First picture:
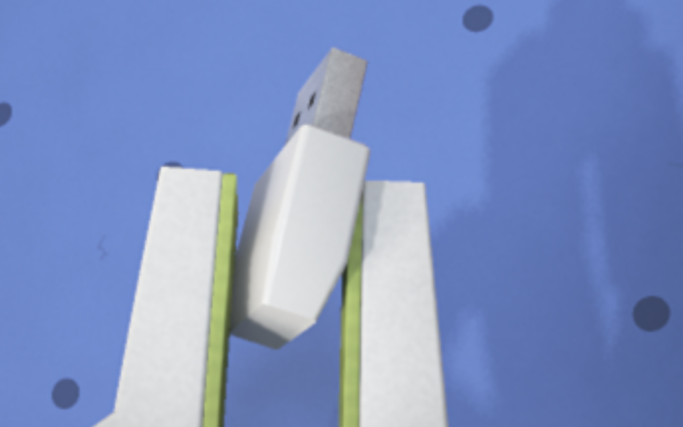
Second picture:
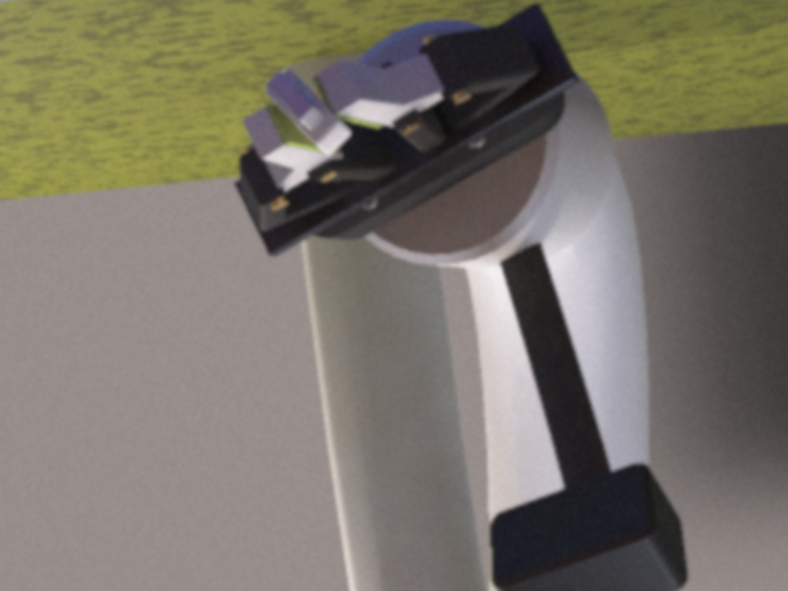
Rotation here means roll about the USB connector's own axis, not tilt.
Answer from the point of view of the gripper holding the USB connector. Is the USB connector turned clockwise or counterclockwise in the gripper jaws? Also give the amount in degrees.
17° clockwise
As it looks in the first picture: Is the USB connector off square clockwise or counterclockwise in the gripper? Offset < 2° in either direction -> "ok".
clockwise
